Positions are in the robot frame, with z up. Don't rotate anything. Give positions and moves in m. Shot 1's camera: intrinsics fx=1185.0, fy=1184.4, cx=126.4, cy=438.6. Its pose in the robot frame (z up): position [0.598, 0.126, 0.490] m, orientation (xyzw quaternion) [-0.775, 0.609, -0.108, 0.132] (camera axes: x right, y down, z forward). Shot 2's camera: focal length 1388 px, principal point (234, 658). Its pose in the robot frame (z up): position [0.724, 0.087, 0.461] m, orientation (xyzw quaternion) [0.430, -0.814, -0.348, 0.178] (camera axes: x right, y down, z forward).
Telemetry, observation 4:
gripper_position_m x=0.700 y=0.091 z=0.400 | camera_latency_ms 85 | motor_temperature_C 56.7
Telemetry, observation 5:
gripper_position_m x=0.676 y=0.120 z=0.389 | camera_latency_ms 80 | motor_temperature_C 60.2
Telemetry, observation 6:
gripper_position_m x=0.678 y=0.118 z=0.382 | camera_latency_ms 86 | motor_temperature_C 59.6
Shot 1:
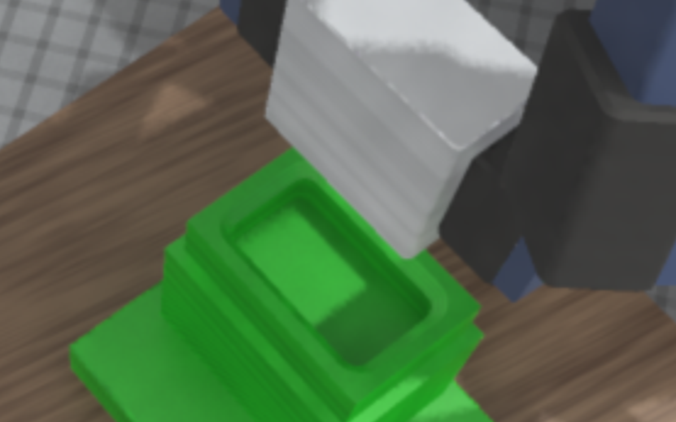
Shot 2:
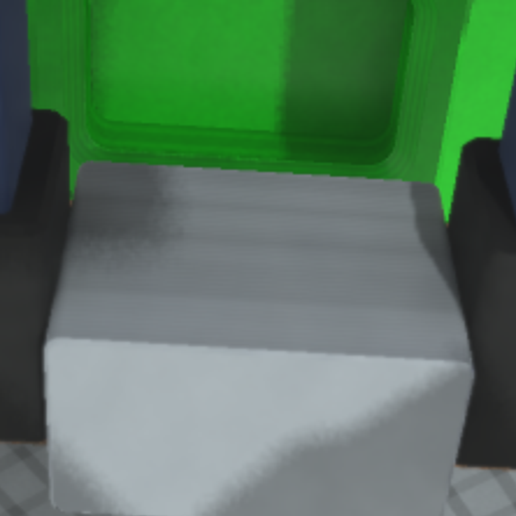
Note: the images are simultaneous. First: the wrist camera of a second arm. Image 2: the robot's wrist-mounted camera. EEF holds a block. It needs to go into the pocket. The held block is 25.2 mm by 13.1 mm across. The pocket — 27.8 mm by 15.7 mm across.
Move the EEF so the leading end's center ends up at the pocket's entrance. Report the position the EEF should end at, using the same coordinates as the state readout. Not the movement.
x=0.679 y=0.118 z=0.354
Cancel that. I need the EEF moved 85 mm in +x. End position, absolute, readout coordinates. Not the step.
x=0.763 y=0.118 z=0.382
